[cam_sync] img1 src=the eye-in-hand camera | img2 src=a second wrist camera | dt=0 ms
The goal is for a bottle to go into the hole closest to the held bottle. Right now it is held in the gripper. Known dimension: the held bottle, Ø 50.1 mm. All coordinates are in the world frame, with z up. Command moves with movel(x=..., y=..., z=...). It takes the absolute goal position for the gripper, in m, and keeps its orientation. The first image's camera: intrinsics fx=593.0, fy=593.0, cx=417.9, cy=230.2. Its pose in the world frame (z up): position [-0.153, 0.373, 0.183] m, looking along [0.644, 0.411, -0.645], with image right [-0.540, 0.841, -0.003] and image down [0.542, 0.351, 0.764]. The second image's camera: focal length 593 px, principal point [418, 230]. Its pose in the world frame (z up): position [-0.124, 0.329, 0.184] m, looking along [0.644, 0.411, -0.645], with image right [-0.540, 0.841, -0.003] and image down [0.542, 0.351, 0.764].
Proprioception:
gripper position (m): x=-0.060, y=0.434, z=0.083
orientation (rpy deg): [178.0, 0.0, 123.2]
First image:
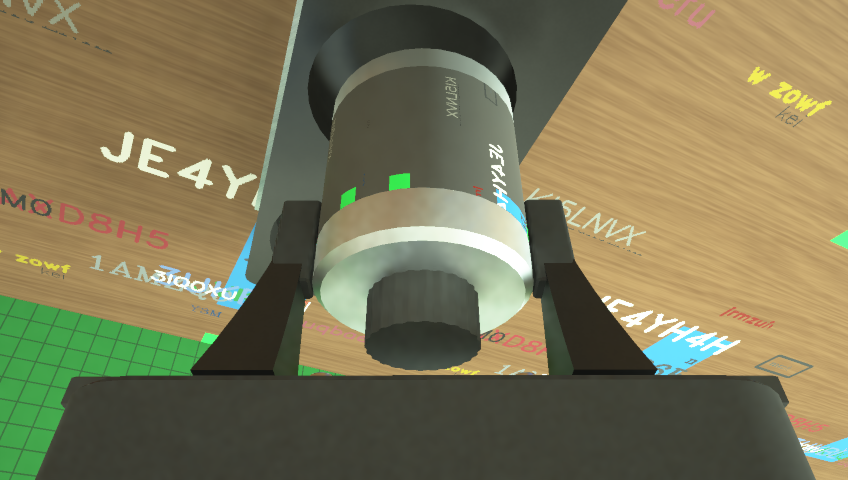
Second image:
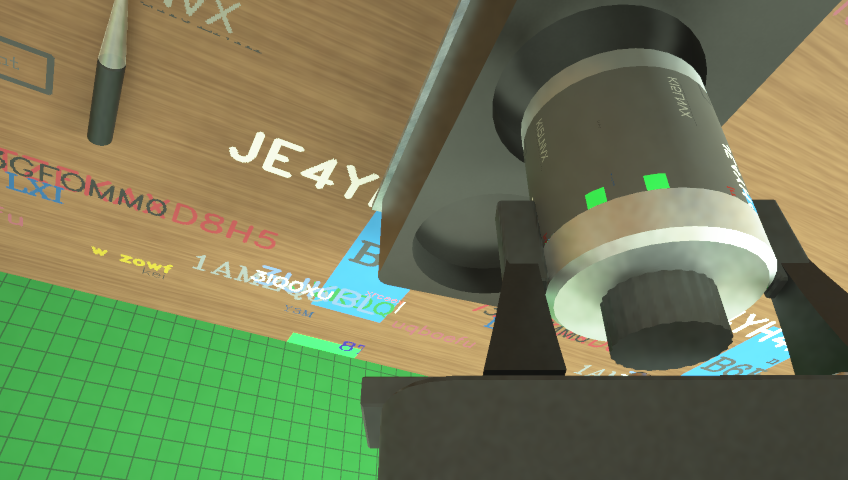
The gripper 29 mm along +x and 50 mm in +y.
movel(x=-0.031, y=0.484, z=0.083)
